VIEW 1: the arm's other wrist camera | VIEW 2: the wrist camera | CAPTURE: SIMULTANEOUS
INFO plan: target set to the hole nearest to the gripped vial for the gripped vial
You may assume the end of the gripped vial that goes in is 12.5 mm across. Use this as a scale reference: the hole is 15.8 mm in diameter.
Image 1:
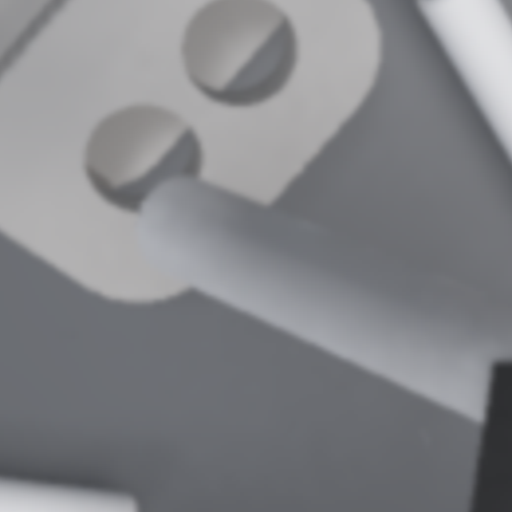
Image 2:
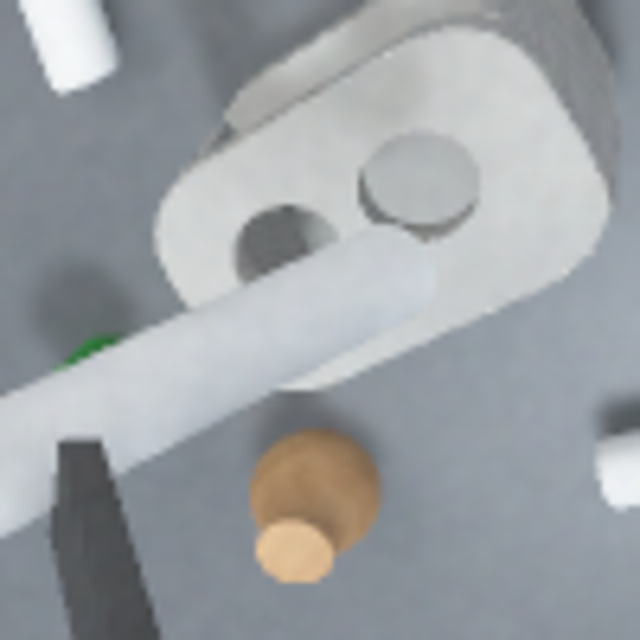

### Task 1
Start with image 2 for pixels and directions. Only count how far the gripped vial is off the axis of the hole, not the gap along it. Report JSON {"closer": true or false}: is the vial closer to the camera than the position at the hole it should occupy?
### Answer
{"closer": false}

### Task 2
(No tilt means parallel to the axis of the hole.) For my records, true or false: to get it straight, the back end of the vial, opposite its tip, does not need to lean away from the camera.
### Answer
True

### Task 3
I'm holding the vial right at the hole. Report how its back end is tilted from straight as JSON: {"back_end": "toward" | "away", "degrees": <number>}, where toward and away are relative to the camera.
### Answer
{"back_end": "away", "degrees": 3}

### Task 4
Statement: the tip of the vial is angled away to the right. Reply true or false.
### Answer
true
